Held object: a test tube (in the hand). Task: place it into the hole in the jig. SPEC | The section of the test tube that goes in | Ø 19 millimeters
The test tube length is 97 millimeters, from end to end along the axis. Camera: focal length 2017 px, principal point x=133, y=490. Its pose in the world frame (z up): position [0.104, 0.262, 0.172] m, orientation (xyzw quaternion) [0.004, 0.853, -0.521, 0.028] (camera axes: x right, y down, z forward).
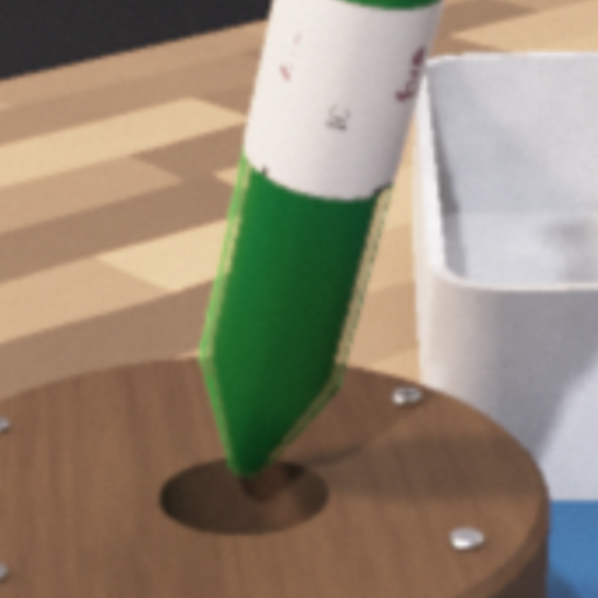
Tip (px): x=246, y=467
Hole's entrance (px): x=243, y=494
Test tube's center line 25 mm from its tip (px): x=282, y=315
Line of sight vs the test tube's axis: 54°
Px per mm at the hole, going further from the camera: 3.4
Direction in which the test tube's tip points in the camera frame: [-0.15, 0.78, 0.61]
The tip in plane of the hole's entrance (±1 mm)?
Yes
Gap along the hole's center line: 0.8 mm
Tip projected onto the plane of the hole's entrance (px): x=246, y=473
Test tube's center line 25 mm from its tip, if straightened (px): x=241, y=296
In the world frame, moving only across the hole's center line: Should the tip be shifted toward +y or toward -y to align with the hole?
+y
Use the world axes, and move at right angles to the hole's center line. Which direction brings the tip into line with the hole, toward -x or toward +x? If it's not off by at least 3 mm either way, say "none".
none
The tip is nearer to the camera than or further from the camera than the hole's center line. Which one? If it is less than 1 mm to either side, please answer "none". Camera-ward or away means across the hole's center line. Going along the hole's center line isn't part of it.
Further
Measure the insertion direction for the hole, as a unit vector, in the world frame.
[0.00, 0.00, -1.00]
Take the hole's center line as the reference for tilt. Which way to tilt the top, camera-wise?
Away from the camera.
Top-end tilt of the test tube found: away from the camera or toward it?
The top end is tilted 11° toward the camera.
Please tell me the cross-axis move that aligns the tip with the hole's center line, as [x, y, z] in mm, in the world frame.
[0.6, 6.4, 0.0]
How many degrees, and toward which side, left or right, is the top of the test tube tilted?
12 degrees, right
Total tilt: 16°
